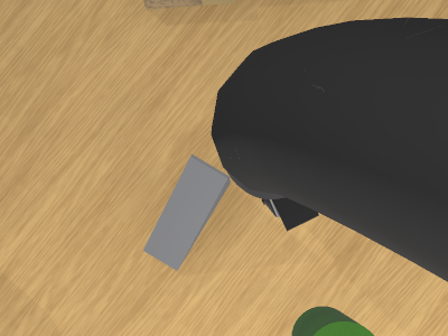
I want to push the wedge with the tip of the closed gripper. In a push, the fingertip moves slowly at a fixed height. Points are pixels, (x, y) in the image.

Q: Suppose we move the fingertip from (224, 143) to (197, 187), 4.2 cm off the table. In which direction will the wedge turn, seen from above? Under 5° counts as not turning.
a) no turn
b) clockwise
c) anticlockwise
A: a

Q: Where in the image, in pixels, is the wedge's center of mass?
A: (193, 202)

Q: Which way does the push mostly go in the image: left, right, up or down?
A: down
